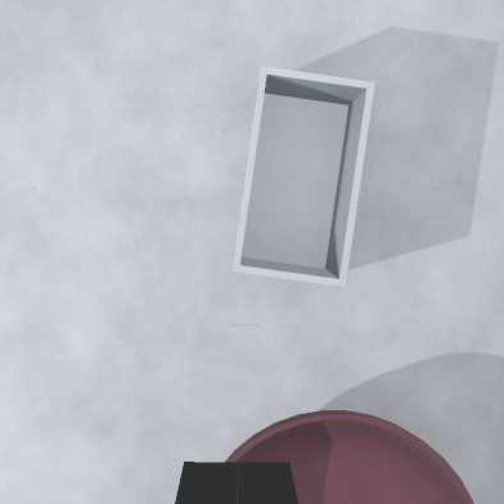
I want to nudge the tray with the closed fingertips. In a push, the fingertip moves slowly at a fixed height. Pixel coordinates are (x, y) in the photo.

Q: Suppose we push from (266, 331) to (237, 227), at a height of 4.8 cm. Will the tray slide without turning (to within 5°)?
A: No

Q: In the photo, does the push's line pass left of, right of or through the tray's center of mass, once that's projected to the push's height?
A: Left of it

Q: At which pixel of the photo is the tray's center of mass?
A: (297, 179)

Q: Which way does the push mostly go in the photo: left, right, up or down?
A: up
